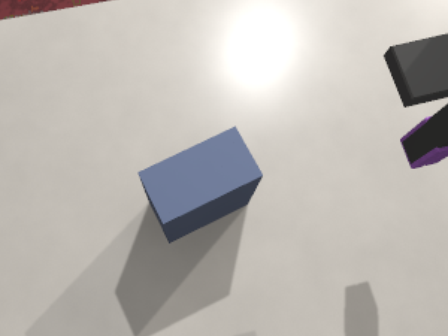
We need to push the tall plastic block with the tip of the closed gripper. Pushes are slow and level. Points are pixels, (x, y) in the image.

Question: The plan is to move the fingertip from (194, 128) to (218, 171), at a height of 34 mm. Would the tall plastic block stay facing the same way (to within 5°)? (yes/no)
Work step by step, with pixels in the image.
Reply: In the image, it goes mostly down.
The center of mass is at (199, 190).
The push's line passes right of the center of mass.
Pushing down, right of the center of mass, turns it clockwise.
Answer: no
